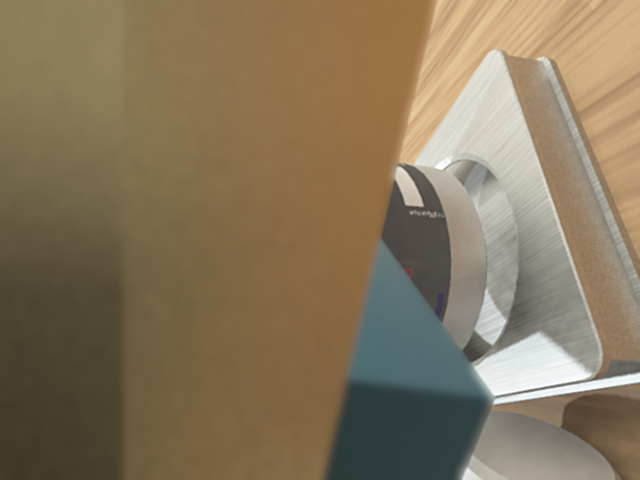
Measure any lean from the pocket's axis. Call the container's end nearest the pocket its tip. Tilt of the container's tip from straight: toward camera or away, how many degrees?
Away, 7°

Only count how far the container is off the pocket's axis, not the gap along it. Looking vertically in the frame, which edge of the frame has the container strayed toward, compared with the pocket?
The bottom edge

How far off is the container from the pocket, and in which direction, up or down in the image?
2 mm down

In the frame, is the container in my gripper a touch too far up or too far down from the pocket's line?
down

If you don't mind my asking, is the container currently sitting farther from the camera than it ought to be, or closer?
closer
